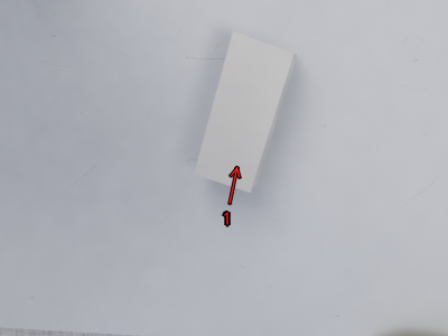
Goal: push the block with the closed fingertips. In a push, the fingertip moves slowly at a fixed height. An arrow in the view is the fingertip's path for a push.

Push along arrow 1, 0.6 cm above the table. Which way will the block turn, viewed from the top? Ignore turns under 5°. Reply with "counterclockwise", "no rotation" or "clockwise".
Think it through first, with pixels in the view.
The push goes from [229, 203] to [237, 167].
In the view, it goes mostly up.
The center of mass is at [246, 113].
The push's line passes through the center of mass.
Pushing up, through the center of mass, slides it with almost no turn.
Answer: no rotation
